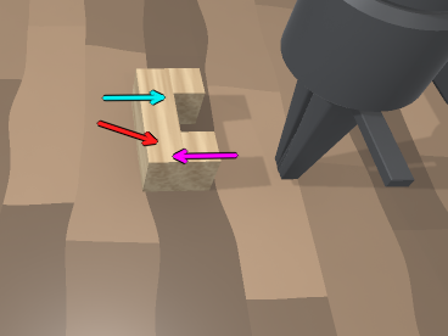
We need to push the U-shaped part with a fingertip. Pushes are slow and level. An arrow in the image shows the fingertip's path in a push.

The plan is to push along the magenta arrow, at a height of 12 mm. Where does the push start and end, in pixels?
From (235, 155) to (175, 156)

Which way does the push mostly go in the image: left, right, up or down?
left

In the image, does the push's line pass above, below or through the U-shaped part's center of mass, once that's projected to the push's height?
Below it

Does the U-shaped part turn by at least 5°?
Yes
